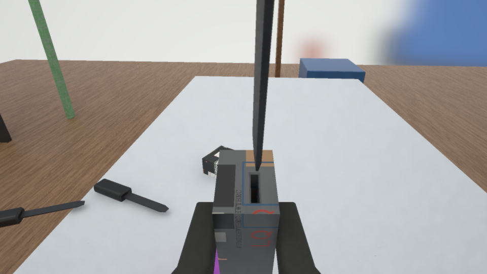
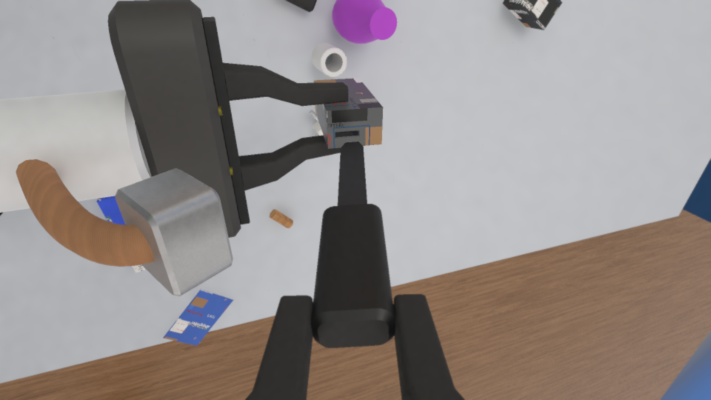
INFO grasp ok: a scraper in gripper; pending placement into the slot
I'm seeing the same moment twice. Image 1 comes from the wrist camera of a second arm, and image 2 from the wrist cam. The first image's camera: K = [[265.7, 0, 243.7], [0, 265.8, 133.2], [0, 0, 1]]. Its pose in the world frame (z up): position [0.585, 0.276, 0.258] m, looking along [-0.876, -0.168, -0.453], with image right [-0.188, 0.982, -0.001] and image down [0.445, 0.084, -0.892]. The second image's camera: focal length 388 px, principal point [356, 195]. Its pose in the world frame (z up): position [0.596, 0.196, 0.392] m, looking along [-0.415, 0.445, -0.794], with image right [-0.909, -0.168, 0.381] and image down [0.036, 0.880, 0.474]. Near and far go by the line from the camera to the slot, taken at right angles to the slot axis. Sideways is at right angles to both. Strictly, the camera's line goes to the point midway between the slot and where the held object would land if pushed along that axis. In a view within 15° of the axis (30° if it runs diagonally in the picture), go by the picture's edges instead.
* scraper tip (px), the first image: [255, 162]
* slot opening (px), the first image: [254, 187]
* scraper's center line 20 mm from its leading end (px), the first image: [258, 121]
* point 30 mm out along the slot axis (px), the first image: [256, 120]
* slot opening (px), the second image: [347, 134]
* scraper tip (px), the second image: [352, 142]
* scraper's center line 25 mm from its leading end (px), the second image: [352, 162]
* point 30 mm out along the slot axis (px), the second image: [357, 156]
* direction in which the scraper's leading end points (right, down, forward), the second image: [-0.01, -0.51, 0.86]
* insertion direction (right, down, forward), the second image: [-0.20, -0.50, 0.84]
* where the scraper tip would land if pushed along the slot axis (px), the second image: [348, 134]
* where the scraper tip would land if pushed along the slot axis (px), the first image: [255, 186]
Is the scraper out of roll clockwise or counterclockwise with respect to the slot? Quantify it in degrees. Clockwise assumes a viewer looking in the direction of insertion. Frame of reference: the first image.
4 degrees counterclockwise
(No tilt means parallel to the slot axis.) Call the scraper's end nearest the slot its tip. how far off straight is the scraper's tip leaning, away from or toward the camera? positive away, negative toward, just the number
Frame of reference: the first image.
+11°
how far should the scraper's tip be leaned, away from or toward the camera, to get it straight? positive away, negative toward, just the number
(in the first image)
-11°
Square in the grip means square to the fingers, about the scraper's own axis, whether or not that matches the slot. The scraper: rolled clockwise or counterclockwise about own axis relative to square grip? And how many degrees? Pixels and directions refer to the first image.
4 degrees counterclockwise
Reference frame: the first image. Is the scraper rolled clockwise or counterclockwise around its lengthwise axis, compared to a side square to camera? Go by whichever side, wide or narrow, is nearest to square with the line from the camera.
counterclockwise
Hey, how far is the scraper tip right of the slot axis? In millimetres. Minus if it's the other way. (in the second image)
0.3
